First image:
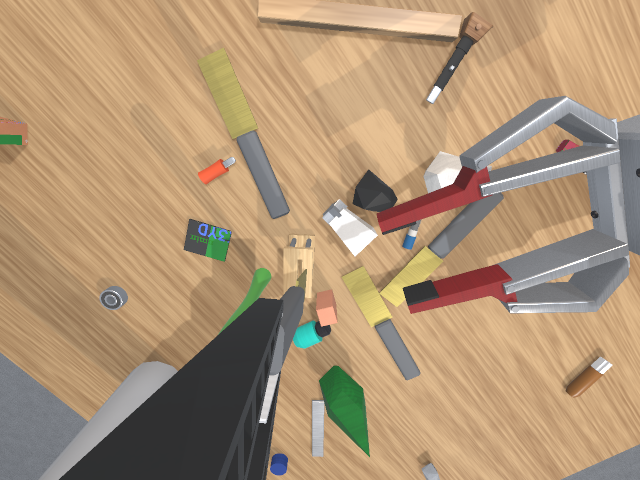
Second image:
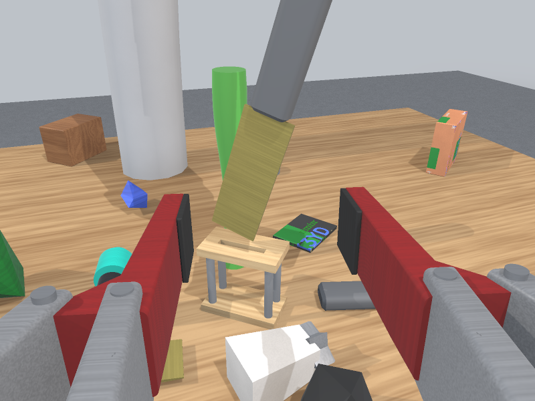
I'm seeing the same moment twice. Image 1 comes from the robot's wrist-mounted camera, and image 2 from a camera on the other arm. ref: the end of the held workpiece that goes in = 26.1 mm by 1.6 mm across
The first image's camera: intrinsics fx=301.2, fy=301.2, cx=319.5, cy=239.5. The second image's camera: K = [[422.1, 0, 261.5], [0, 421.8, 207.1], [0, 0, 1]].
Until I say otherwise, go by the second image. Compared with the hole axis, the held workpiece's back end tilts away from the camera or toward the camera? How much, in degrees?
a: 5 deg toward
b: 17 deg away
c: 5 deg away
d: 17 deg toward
a
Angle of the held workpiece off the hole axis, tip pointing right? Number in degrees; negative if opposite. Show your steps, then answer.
Tip at (232, 230)
50 mm back along its center line: (257, 151)
If it were straight, that would be at (229, 144)
The difference has a component of 27.7 px right
At about 2.03 px/mm, that's 27.7 / 2.03 = 13.6 mm
Its back end leans asin(13.6 / 50) = 16° that way, so its tip points left
Answer: -16
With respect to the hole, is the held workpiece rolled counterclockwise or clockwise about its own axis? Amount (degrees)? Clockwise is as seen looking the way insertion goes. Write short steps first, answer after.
Across its tip, its midline runs from (212, 220) to (253, 241)
Matched to the hole, that would run from (211, 220) to (253, 240)
So it's rolled about 2° clockwise
Answer: clockwise, 2 deg
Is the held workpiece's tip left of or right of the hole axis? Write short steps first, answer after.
Tip at (232, 230), hole at (241, 246)
Gap along the axis ≈ 13.5 mm
Pushed straight in, it lands at (233, 251)
Its miss has a component of 8.7 px left
Scale that way ≈ 1.75 px/mm
Offset = 8.7 / 1.75 = 5.0 mm
Answer: left
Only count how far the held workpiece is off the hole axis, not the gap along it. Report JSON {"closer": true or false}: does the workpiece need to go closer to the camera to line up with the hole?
{"closer": false}
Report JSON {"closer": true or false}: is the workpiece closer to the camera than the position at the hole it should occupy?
{"closer": true}
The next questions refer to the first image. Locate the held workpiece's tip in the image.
(305, 283)
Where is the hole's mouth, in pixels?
(299, 274)
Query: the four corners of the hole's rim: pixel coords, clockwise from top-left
(297, 259), (302, 259), (301, 288), (297, 288)
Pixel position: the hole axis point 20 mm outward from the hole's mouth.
(297, 284)
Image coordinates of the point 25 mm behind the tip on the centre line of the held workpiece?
(302, 288)
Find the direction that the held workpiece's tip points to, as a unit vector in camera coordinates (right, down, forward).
[0.04, -0.01, 1.00]
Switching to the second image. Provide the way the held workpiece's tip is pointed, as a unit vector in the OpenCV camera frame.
[-0.29, 0.81, 0.51]
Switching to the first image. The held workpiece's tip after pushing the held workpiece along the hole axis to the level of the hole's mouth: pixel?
(306, 277)
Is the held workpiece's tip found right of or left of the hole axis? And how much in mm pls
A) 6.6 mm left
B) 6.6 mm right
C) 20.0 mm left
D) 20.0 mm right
B
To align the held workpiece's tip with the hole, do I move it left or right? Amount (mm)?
left, 6.6 mm
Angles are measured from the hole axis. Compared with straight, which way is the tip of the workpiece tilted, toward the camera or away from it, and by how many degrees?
Away from the camera, 16°
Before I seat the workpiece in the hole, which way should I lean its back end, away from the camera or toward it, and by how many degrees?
Away from the camera, by 16 degrees.
